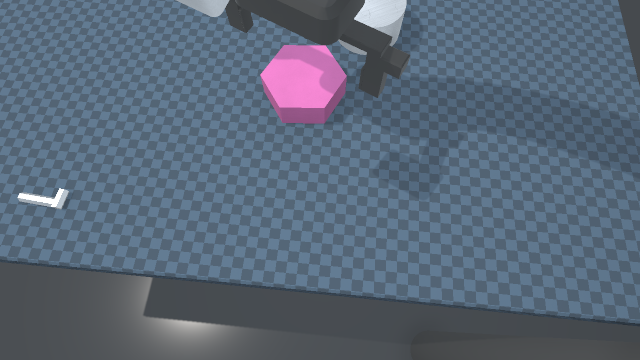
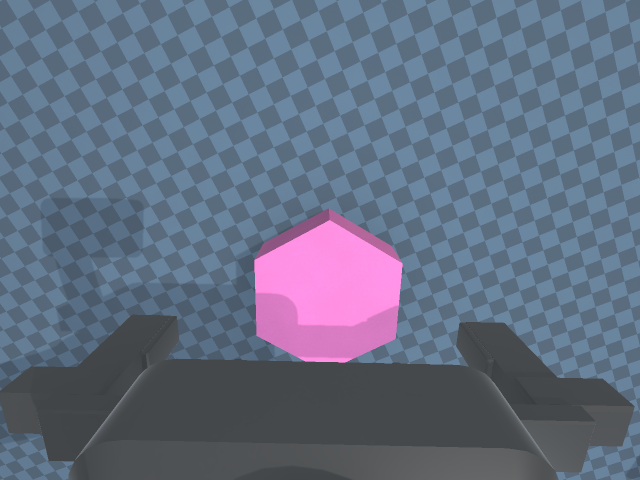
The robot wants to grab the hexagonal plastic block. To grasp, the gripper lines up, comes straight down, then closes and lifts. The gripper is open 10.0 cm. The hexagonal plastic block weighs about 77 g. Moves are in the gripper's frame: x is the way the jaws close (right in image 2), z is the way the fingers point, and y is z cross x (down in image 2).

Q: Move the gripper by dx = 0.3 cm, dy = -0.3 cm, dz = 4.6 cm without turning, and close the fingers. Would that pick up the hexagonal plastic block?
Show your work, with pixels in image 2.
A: Open fingertips: (220, 273) and (428, 278)
Their height above the table: 0.8 cm
Way in: clear.
The fingers overlap it by 1.7 cm from their tips.
Width at the pads: 6.2 cm
Once gripped, the pads press on it head-on.
Weight: about 77 g
Center of mass: (326, 289), 0.5 cm horizontally from the middle of where it's gripped
The pads can hold that.
Answer: Yes

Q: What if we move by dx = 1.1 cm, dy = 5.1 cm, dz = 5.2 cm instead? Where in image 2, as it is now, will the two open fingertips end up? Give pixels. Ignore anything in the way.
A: (244, 362) and (430, 366)

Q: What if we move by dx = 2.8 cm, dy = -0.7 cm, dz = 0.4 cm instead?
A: (258, 305) and (533, 311)

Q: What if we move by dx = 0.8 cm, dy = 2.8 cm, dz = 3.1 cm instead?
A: (227, 347) and (443, 352)

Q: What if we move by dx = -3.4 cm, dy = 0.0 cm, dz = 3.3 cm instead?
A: (130, 288) and (354, 293)
